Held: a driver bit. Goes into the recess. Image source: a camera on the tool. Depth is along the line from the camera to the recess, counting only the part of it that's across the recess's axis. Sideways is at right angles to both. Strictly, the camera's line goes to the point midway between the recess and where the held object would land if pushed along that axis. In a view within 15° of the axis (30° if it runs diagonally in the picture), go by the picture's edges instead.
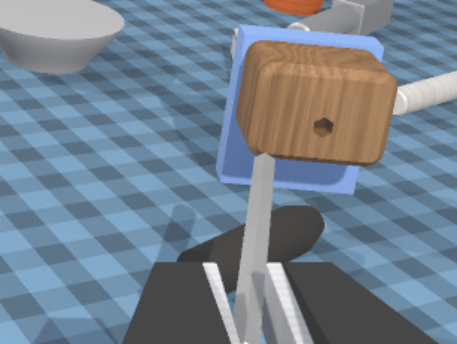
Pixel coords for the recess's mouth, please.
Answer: (323, 127)
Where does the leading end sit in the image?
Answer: (264, 163)
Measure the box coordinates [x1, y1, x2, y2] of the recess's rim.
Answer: [312, 117, 333, 137]
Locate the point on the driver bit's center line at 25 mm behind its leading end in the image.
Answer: (258, 216)
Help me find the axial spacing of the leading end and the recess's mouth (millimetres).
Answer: 31.3
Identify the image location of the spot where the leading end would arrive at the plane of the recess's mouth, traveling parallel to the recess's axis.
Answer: (236, 102)
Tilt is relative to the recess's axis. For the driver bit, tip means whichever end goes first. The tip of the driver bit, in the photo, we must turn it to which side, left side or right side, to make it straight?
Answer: left
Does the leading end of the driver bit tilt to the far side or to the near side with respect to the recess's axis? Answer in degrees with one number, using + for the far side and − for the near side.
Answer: 10
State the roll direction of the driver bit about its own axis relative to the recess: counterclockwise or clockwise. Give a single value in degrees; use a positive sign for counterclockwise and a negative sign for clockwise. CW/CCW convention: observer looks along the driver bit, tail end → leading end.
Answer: 6
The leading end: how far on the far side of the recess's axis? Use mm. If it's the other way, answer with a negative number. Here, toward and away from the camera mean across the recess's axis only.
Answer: -15.6
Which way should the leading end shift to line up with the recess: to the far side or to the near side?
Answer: far side
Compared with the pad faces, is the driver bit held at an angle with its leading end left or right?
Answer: right
